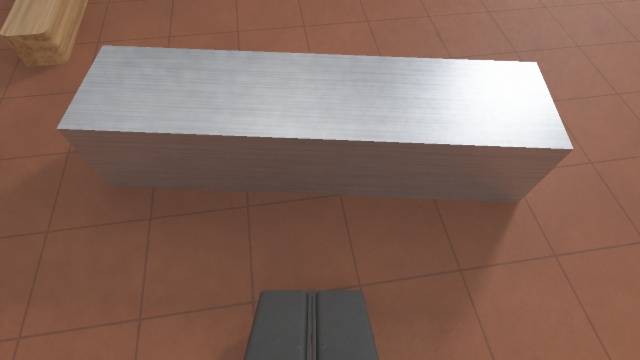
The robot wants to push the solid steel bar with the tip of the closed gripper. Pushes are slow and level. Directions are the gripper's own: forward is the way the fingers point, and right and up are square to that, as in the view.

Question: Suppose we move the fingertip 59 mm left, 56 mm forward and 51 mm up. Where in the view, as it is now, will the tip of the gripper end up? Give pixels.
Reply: (162, 106)

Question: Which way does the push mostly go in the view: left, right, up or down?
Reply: up

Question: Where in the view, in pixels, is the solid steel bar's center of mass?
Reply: (316, 126)

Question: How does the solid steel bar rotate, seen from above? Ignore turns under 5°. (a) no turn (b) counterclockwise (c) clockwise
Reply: c
